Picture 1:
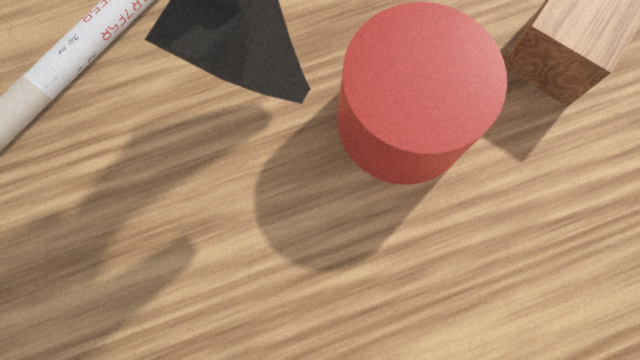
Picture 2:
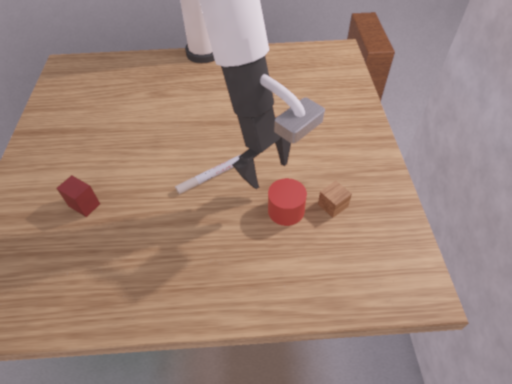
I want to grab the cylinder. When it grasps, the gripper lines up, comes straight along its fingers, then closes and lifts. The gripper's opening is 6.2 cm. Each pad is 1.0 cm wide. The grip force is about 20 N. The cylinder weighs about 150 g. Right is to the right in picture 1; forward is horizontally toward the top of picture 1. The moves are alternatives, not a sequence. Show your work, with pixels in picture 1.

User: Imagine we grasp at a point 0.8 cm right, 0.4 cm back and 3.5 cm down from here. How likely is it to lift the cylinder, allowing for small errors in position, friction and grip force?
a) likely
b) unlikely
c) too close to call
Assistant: Open fingertips: (321, 128) and (382, 12)
Their height above the table: 2.8 cm
Way in: clear.
The fingers overlap it by 2.3 cm from their tips.
They meet a corner or a slope.
That's too steep for friction to hold.
Answer: b

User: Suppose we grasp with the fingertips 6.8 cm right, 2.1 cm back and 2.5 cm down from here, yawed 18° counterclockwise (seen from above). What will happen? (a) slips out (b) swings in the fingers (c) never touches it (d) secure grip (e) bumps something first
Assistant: Open fingertips: (493, 169) and (503, 30)
Their height above the table: 3.8 cm
Way in: clear.
The fingers overlap it by 1.5 cm from their tips.
They meet a corner or a slope.
That's too steep for friction to hold.
Answer: a
